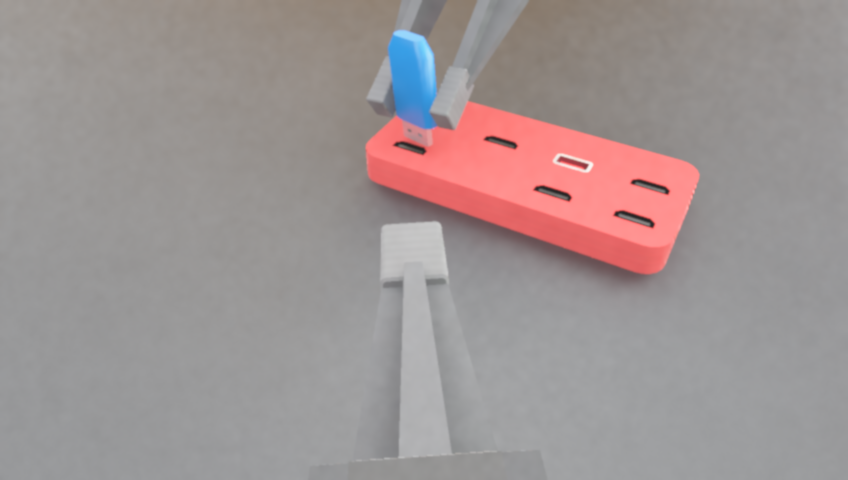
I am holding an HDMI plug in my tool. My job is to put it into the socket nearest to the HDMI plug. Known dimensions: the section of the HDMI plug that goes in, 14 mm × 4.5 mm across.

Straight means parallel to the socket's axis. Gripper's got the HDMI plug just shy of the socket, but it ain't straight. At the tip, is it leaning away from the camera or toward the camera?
Toward

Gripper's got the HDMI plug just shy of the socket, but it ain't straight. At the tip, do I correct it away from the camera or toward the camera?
Away

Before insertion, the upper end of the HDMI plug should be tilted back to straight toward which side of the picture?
Right

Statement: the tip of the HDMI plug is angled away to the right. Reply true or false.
true

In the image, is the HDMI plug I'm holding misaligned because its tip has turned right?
Yes

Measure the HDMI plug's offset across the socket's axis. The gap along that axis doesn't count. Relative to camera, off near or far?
Far

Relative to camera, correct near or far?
Near

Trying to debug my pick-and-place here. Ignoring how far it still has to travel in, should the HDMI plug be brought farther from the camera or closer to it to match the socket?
Closer

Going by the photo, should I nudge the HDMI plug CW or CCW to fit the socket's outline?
Nudge it 15° CCW.

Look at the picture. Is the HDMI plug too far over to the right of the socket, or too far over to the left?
right

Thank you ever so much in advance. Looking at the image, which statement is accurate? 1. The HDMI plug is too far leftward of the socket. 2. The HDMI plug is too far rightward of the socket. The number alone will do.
2
